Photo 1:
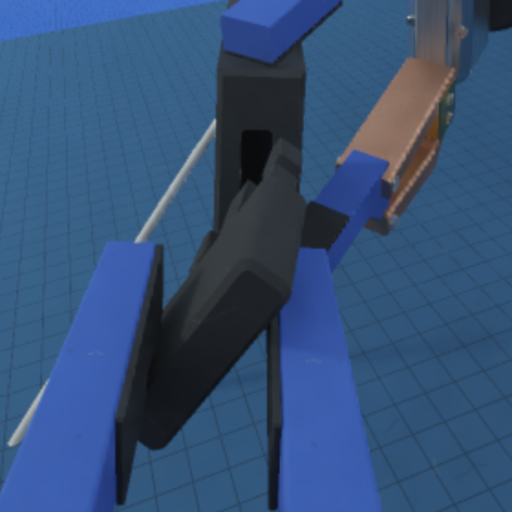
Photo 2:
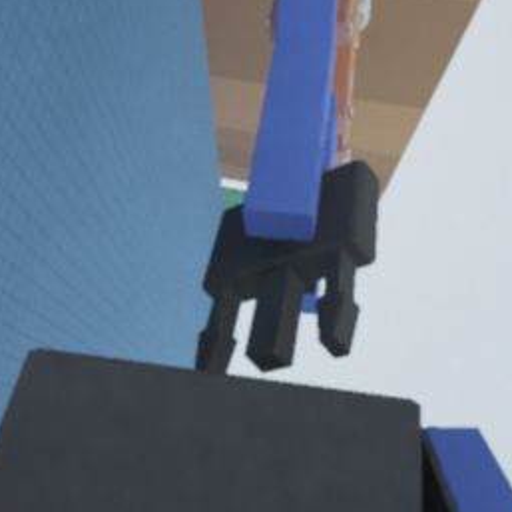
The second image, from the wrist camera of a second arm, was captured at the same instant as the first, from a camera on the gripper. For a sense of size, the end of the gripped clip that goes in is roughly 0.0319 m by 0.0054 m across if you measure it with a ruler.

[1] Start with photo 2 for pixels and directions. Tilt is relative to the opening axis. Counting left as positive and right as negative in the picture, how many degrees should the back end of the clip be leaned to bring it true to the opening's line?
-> 2°

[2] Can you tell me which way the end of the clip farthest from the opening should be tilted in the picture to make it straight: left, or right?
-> Left

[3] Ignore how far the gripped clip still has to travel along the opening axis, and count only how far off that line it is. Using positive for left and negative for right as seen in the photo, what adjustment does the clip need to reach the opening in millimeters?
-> +5 mm

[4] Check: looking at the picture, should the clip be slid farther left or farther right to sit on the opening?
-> Farther left

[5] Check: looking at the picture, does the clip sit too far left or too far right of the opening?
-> Too far right

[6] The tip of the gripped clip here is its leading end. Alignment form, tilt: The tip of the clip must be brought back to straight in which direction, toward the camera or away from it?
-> The tip must be brought back 10° away from the camera.

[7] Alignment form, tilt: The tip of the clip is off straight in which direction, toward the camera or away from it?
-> The tip is off straight by 10° toward the camera.
